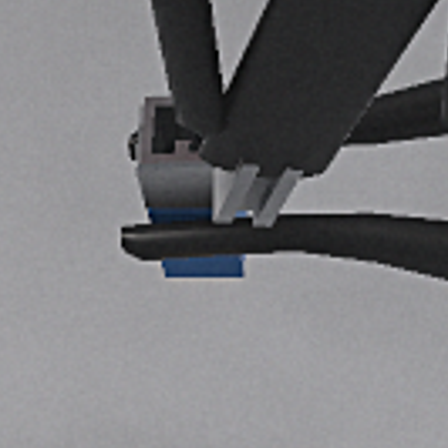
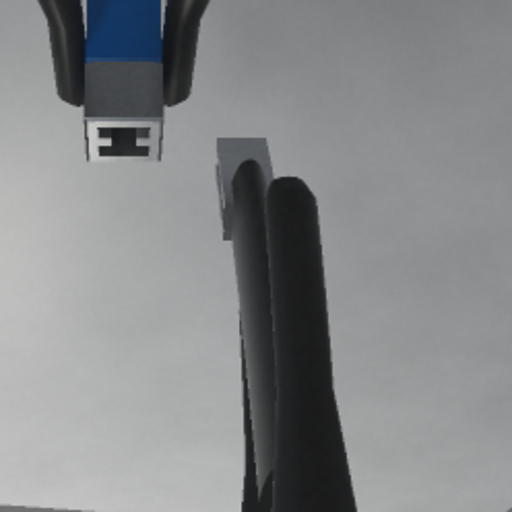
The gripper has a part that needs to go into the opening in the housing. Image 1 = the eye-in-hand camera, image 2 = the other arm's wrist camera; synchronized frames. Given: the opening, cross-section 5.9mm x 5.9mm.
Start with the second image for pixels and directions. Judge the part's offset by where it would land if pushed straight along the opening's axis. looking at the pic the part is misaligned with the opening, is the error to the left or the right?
to the right

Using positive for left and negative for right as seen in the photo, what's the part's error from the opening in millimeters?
-12.7 mm

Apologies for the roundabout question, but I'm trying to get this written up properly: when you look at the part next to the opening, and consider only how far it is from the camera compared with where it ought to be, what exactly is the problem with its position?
It's too close to the camera

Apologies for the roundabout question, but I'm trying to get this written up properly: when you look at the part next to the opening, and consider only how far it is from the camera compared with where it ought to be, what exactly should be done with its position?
Move it farther from the camera

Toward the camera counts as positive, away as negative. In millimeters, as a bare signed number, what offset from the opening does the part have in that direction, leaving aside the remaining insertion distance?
5.6

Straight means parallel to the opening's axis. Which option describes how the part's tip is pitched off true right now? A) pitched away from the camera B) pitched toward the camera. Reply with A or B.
A
